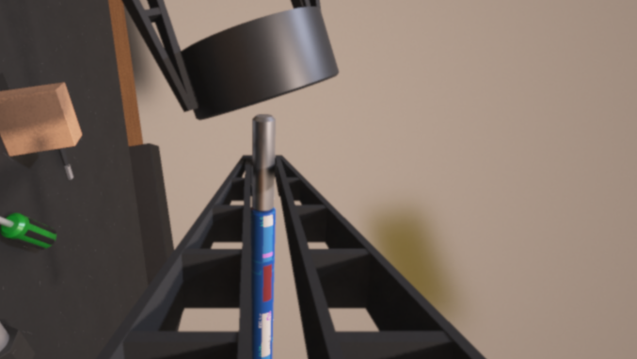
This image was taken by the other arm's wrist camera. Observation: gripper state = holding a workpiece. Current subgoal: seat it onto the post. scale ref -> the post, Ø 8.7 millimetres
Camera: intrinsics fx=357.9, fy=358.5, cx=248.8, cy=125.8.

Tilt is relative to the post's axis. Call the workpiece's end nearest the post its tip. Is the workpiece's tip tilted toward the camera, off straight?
Yes.
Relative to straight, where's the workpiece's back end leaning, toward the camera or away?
It's leaning away from the camera.
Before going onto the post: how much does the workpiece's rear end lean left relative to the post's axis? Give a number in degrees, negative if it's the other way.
19
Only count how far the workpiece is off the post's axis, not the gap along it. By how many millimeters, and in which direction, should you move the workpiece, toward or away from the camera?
9.6 mm away from the camera
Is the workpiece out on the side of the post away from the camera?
No
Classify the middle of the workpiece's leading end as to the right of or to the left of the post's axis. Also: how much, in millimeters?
1.0 mm right
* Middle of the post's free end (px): (264, 115)
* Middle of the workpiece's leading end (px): (267, 97)
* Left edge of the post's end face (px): (255, 115)
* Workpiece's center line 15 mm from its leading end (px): (253, 54)
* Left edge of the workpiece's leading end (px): (198, 120)
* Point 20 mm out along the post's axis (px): (264, 60)
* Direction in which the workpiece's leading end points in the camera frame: [0.31, 0.95, 0.09]
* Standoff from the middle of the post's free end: 8.5 mm
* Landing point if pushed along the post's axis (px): (266, 122)
